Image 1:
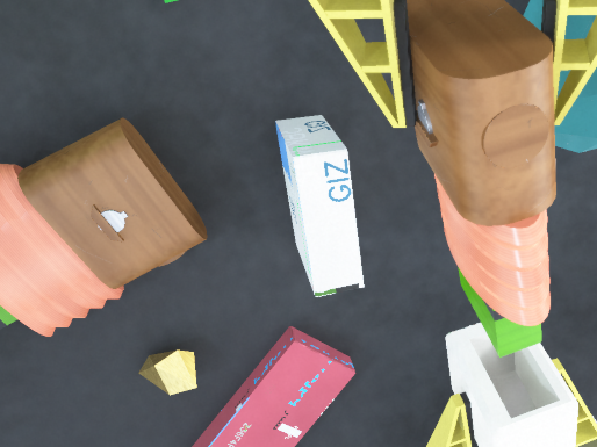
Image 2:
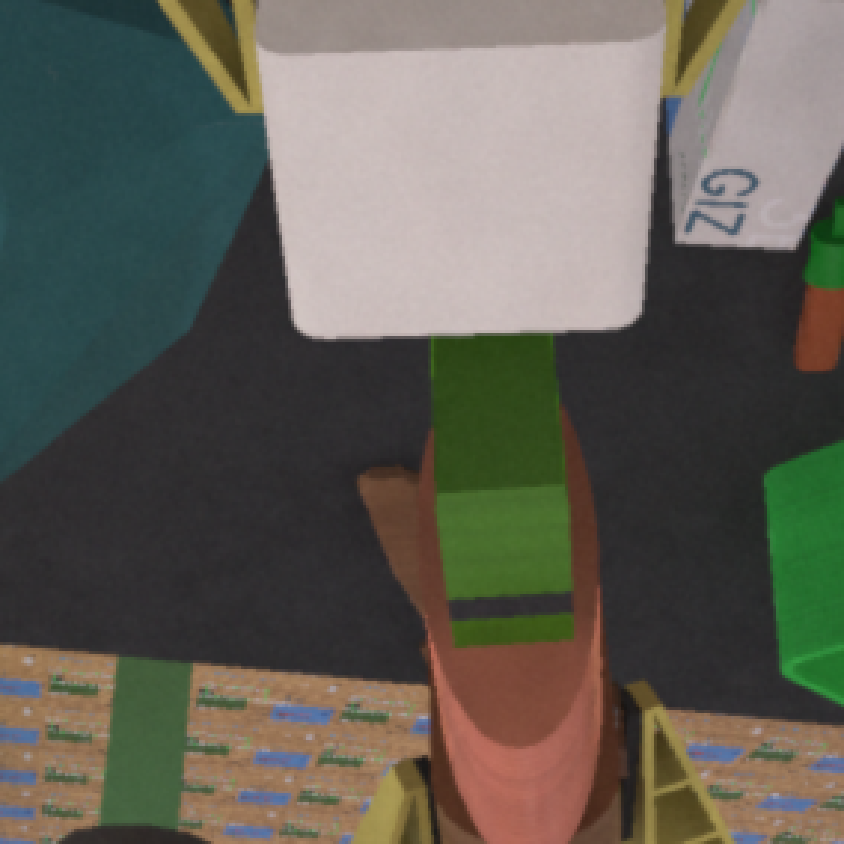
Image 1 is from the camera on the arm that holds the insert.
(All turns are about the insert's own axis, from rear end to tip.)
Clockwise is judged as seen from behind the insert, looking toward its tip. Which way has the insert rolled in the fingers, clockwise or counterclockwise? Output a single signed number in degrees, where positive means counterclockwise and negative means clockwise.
21
